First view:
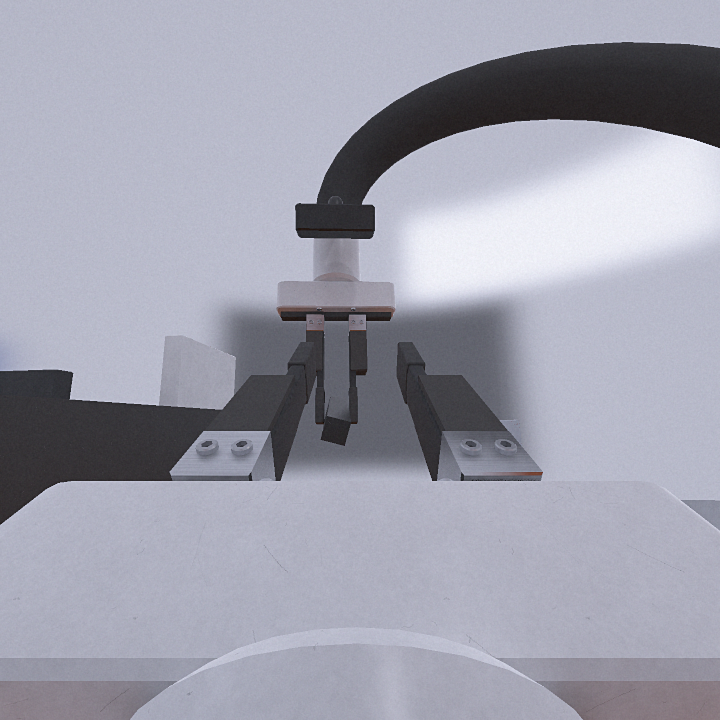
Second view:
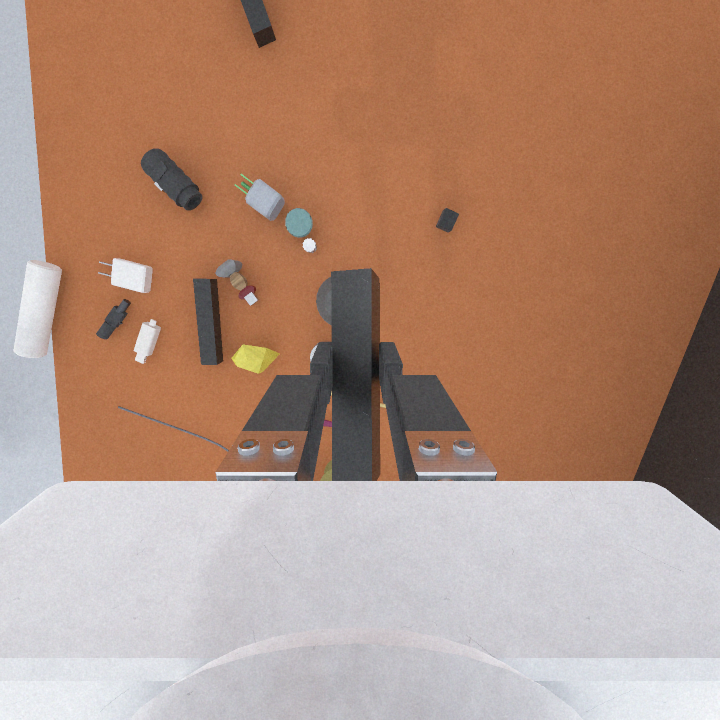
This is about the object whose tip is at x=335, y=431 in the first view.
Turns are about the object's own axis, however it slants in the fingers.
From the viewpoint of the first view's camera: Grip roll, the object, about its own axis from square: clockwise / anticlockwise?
clockwise
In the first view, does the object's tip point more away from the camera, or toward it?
toward
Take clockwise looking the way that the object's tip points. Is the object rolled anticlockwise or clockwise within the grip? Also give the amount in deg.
anticlockwise, 16 degrees
